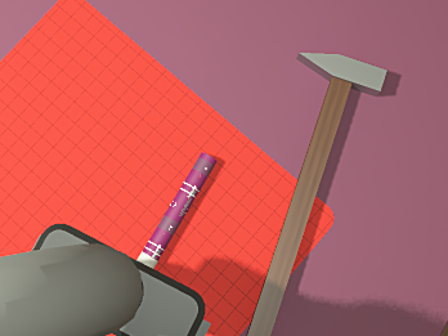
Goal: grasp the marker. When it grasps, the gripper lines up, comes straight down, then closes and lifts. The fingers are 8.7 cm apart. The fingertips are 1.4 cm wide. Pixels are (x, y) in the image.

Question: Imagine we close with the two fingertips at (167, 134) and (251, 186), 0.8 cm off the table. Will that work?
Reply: Yes
